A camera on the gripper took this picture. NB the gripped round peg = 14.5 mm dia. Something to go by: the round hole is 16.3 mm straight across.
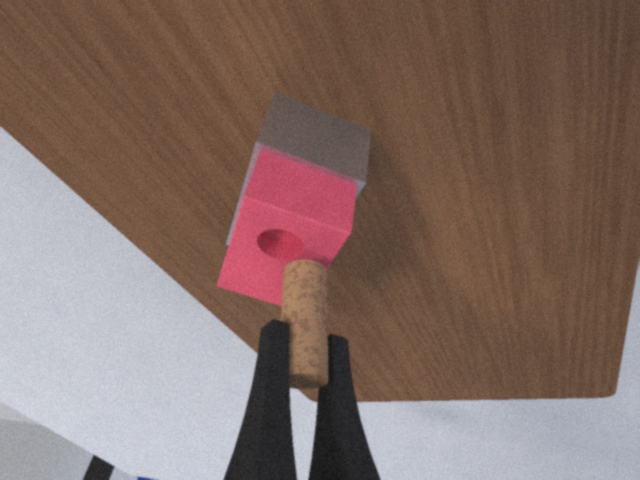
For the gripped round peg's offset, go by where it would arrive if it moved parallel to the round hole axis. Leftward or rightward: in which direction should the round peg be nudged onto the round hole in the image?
Leftward
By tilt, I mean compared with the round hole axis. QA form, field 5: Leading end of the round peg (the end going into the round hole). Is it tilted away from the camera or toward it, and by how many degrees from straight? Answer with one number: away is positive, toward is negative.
-3°
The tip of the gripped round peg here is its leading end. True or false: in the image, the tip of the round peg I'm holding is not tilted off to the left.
False
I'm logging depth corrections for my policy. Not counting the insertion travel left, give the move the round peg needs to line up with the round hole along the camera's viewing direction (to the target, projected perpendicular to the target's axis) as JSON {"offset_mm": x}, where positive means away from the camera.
{"offset_mm": -3.1}
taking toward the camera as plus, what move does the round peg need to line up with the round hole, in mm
+3.1 mm
